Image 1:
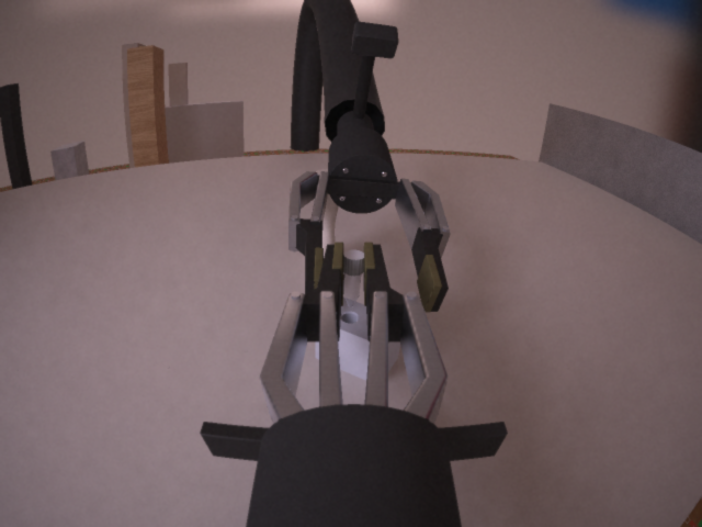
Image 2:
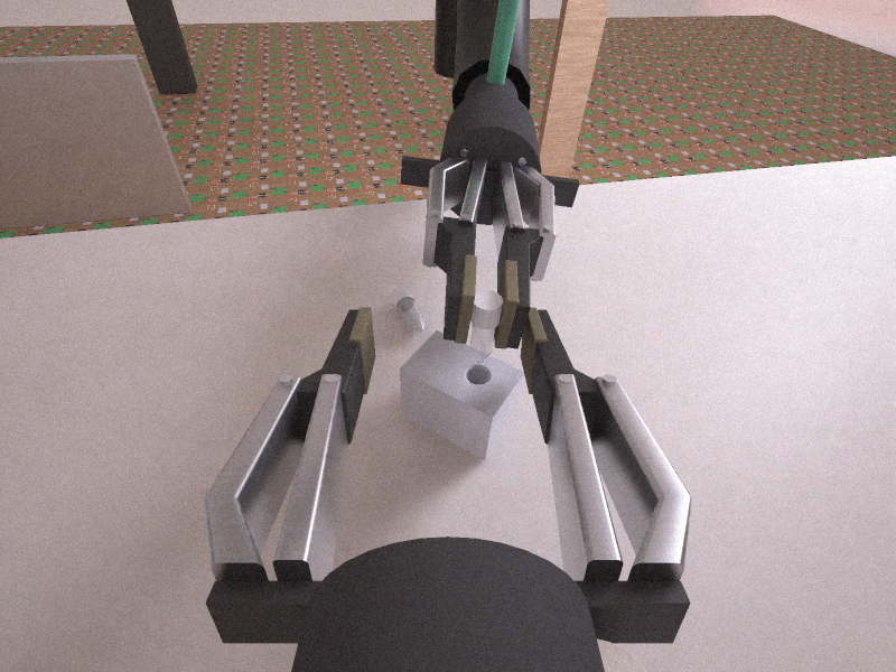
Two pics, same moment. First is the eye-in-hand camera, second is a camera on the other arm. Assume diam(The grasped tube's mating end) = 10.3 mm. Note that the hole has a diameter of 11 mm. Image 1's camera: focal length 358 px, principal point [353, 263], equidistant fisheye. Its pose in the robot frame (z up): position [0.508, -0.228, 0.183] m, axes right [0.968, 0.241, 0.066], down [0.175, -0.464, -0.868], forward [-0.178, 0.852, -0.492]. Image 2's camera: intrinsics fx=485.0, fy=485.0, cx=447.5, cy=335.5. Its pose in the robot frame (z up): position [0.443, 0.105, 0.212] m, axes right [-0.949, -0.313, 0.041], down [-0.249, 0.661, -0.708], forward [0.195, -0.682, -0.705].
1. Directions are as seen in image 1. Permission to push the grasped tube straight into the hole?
Yes. It's lined up and straight, so push it straight in.
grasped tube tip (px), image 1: [350, 306]
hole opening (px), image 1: [349, 317]
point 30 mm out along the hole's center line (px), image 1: [352, 278]
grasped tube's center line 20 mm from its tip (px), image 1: [352, 279]
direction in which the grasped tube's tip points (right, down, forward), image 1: [-0.07, 0.87, 0.49]
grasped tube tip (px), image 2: [479, 361]
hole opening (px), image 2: [477, 374]
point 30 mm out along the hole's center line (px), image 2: [483, 329]
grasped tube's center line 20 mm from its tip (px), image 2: [483, 330]
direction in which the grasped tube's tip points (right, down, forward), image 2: [-0.04, 0.71, 0.71]
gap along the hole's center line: 9 mm
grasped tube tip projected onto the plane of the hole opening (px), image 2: [477, 374]
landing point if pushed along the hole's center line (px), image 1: [349, 317]
